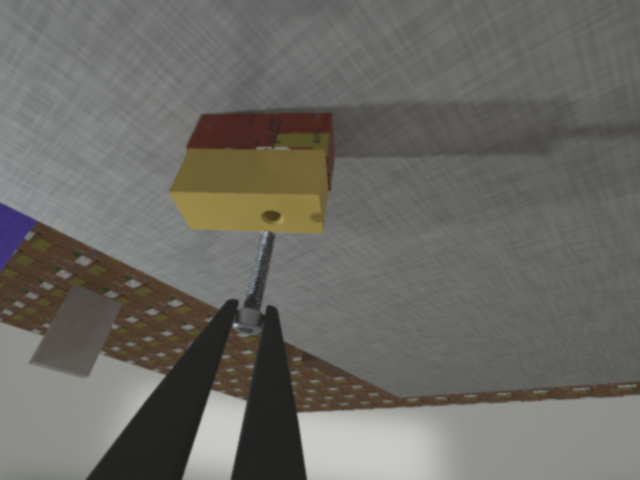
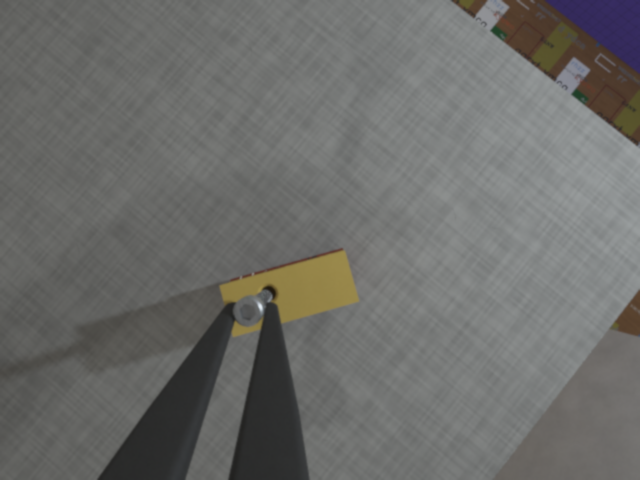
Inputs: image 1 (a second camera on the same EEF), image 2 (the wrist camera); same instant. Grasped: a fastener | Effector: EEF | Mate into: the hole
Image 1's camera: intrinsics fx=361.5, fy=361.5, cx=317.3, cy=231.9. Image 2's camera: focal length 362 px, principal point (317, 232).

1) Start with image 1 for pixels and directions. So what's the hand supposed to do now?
It's lined up and straight, so push it straight in.

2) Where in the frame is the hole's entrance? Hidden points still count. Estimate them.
(272, 217)

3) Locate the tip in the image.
(268, 234)

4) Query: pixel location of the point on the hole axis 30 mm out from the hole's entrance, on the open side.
(261, 266)

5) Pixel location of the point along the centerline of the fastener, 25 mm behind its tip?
(258, 277)

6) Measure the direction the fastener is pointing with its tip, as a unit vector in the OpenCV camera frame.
[0.10, -0.80, 0.59]

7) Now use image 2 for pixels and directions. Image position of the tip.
(265, 297)

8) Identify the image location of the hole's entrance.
(267, 293)

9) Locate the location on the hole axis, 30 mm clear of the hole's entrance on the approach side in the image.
(259, 300)

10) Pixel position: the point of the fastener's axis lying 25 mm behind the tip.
(257, 303)

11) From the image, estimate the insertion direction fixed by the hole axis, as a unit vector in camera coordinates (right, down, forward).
[0.00, 0.06, 1.00]

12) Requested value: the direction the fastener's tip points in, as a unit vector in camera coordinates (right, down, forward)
[0.00, 0.05, 1.00]

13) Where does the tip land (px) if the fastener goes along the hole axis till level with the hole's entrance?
(268, 294)

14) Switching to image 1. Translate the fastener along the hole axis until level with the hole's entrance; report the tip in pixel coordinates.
(272, 217)

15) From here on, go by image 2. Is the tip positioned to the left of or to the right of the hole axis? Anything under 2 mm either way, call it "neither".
neither

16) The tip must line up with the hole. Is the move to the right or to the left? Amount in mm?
0 mm
